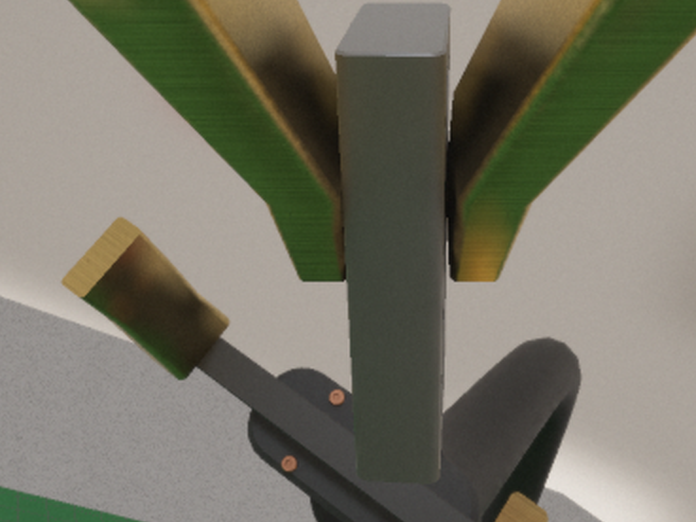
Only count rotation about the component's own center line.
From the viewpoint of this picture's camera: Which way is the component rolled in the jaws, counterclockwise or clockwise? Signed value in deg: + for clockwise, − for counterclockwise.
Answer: 5
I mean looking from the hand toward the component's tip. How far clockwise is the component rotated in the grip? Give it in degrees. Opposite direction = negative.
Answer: 5
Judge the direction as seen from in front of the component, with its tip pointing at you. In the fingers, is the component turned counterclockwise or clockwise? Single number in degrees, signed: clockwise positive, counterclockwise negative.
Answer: -5
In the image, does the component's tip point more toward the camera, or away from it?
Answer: away
